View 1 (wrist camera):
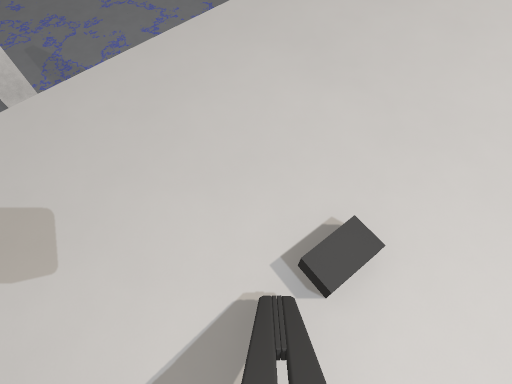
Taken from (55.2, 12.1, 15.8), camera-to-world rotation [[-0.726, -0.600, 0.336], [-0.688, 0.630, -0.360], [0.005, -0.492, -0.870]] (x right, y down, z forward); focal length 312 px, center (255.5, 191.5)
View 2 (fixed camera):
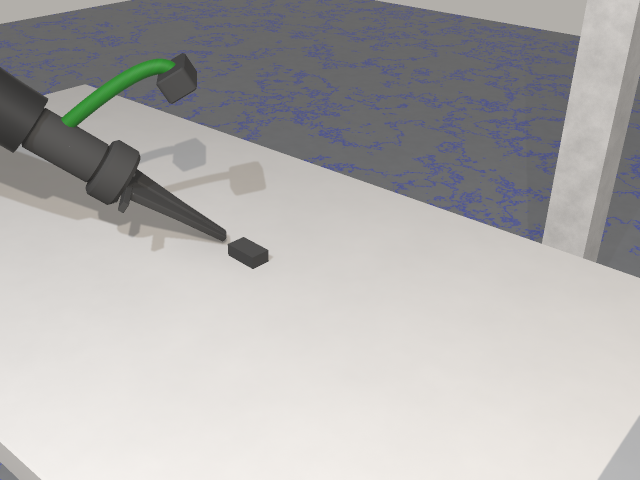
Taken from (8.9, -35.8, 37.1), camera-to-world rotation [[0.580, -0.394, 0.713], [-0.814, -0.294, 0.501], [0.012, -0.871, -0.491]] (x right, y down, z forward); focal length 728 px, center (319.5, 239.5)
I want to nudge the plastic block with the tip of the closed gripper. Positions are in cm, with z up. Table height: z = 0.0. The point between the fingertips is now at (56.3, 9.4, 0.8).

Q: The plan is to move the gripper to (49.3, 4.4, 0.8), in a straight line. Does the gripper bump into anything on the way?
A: No.
